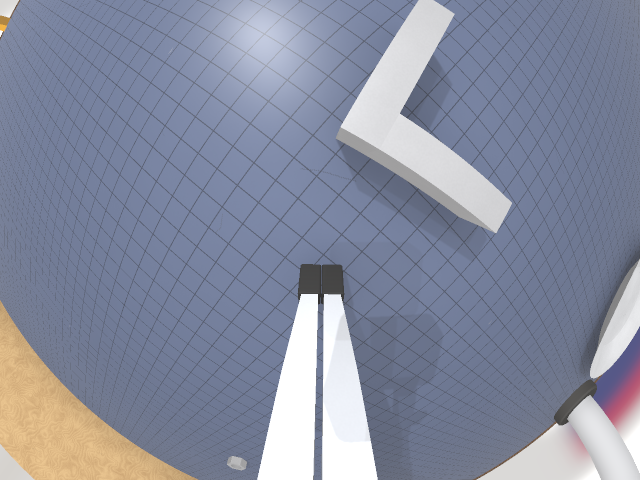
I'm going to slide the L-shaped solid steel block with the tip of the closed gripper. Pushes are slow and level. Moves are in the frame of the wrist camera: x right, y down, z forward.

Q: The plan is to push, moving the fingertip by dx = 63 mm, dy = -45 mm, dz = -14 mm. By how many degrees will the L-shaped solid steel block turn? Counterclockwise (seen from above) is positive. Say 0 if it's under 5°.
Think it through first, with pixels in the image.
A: The push goes from [321, 270] to [451, 178].
In the image, it goes mostly right.
The center of mass is at [415, 119]. Projected to the push's height, it's at [408, 123].
The push's line passes below the center of mass.
Pushing right, below the center of mass, turns it counterclockwise.
Answer: 20

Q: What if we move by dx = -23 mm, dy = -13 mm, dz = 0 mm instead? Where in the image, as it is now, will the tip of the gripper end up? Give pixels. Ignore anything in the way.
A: [274, 244]
